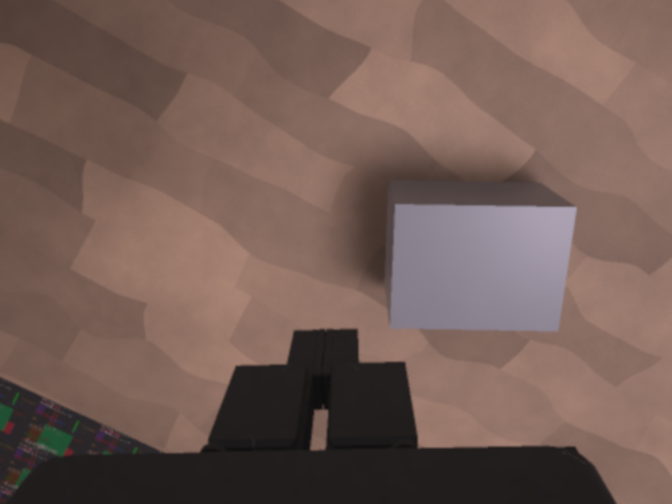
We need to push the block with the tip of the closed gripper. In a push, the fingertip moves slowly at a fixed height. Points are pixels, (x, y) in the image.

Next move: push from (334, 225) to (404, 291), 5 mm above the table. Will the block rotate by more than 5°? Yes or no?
Yes
